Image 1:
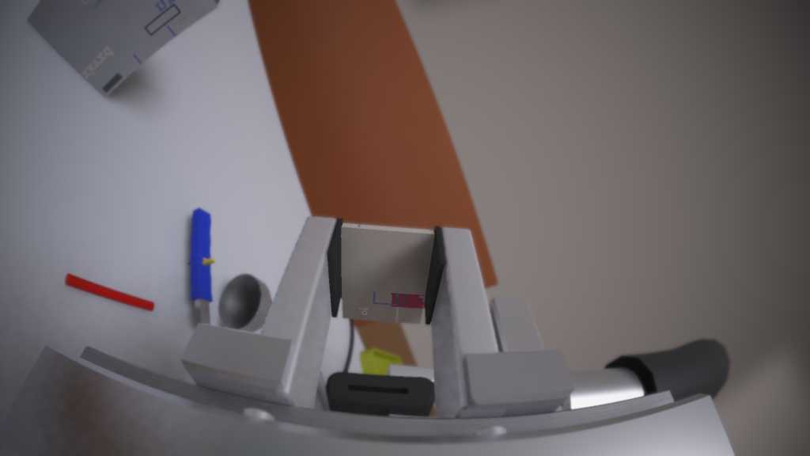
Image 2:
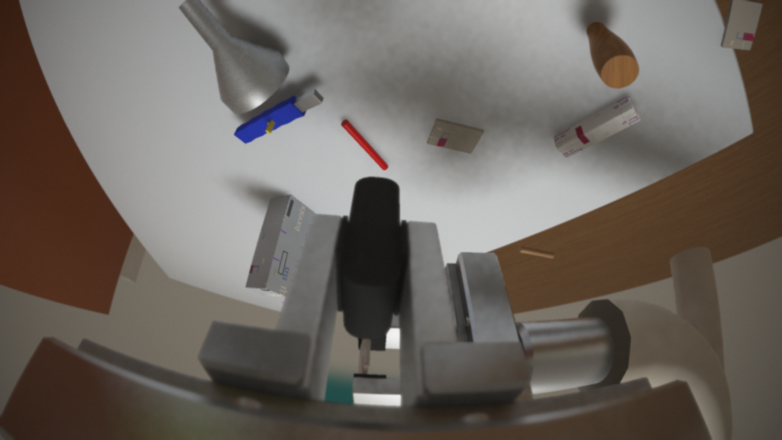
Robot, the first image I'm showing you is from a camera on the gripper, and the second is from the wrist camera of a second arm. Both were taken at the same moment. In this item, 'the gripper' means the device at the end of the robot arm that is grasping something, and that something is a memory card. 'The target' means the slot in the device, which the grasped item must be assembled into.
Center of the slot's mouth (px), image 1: [377, 389]
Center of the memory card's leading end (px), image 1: [381, 319]
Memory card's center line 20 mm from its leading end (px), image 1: [385, 266]
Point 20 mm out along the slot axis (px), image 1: [379, 362]
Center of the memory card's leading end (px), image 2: [368, 341]
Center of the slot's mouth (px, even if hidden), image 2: [373, 279]
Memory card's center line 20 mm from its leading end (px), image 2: [363, 359]
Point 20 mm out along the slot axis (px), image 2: [370, 311]
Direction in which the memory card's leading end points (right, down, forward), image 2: [0.18, -0.76, -0.63]
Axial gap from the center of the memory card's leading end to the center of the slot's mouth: 44.2 mm
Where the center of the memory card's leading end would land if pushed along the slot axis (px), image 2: [373, 279]
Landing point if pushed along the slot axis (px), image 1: [377, 389]
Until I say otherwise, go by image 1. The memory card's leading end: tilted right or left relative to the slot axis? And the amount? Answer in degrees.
0.2° left
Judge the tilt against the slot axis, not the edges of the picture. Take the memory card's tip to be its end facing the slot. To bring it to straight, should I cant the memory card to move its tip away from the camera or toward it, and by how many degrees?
Tip away from the camera, 5.6°
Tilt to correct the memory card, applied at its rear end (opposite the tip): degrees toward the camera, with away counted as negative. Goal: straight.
5.6°
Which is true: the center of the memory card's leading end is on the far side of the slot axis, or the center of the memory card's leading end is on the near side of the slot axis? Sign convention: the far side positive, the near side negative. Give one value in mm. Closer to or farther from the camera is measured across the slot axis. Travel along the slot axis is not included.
0.0
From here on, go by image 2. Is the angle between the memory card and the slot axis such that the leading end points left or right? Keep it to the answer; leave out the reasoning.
Right
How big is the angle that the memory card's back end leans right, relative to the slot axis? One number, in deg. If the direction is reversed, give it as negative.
-5.6
